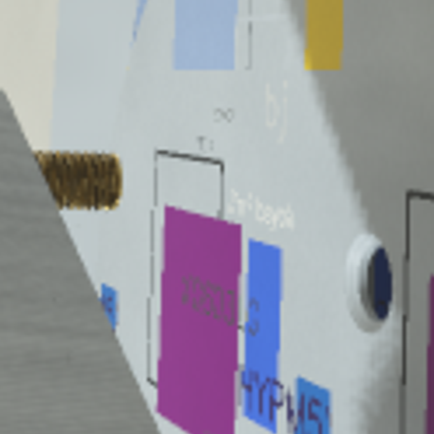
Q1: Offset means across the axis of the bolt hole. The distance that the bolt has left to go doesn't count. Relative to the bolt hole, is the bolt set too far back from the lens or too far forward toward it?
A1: Too far back from the lens, 8 mm.
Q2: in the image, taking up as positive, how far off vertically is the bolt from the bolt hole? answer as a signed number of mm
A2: +9 mm
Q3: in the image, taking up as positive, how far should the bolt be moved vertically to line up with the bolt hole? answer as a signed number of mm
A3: -9 mm
